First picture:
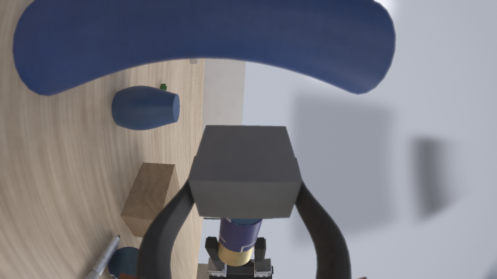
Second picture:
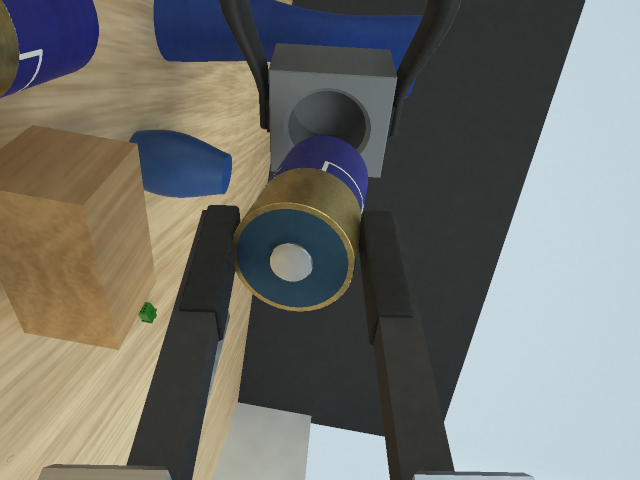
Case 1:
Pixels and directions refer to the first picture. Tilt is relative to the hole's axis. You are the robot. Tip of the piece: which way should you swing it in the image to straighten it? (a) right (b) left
b
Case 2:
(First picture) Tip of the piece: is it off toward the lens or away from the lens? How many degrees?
Away from the lens, 12.6°
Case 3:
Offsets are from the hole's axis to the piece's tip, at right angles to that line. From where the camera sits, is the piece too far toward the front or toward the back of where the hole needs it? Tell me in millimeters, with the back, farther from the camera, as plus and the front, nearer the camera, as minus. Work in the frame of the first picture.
+3 mm
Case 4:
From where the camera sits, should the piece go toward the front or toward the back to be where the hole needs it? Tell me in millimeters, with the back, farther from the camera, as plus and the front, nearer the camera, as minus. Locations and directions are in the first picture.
-3 mm
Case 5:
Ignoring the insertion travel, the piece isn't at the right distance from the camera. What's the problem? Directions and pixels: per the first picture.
It's too far from the camera.
